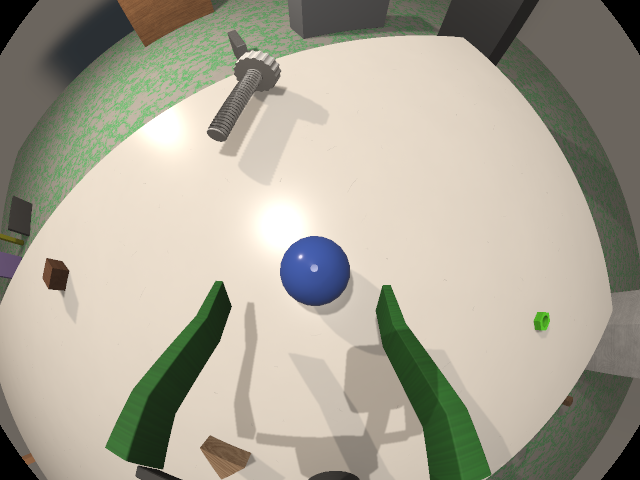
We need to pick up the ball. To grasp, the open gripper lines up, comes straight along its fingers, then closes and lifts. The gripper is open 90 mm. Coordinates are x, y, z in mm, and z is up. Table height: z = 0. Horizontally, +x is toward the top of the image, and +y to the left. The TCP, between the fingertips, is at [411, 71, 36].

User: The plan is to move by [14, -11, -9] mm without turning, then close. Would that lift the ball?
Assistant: Yes
